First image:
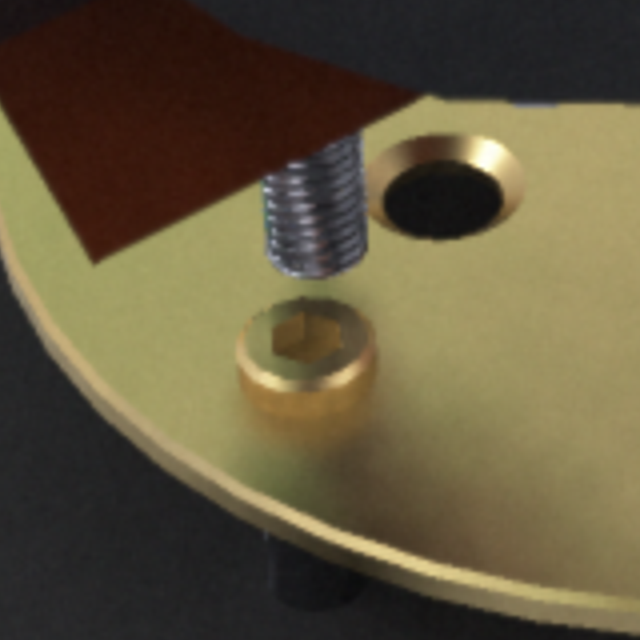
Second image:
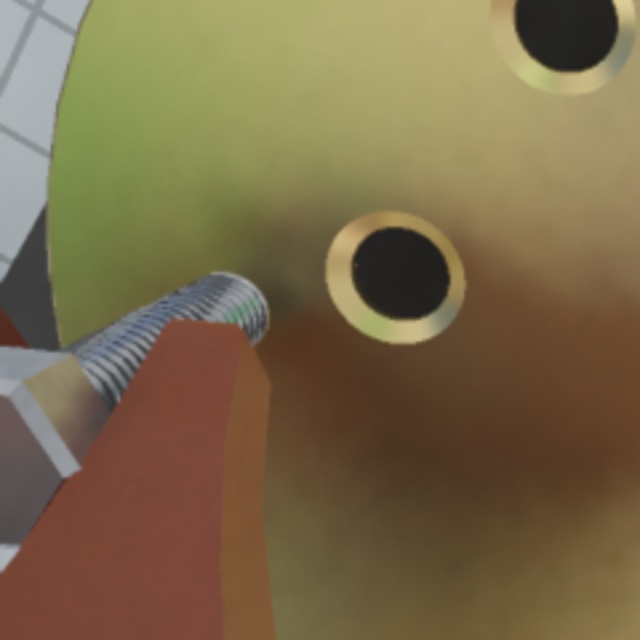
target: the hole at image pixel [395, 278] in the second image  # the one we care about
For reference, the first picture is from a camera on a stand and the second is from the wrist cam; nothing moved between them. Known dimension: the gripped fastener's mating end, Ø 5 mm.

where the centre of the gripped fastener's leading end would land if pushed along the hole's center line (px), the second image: (247, 300)
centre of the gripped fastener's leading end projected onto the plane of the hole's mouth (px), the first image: (320, 286)

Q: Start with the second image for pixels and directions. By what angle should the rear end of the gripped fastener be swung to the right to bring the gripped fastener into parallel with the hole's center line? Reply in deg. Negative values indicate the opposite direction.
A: 0.5

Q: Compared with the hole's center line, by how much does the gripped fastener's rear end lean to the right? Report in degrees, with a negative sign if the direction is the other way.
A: -0.5
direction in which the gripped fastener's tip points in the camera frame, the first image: [-0.01, 0.86, 0.52]
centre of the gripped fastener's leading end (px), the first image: (318, 249)
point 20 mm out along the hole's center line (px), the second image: (245, 397)
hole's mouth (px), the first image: (442, 186)

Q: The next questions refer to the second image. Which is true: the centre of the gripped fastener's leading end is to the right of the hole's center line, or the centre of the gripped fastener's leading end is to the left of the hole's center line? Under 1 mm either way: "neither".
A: left

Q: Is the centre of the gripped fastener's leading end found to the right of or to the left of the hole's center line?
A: left

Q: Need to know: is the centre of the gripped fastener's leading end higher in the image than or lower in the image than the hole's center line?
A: lower

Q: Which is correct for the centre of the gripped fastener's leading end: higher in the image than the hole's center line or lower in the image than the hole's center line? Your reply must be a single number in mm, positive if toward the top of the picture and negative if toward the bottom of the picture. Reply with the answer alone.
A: -1.3
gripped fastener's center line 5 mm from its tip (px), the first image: (312, 167)

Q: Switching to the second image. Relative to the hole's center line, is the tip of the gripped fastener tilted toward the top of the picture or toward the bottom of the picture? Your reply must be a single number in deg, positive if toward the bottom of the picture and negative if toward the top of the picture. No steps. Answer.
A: 0.6

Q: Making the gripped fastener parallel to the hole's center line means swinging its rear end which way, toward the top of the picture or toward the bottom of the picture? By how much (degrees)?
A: down, 0.6°
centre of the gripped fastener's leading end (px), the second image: (229, 311)

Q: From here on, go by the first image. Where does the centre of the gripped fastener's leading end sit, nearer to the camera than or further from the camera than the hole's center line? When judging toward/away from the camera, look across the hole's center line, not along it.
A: nearer
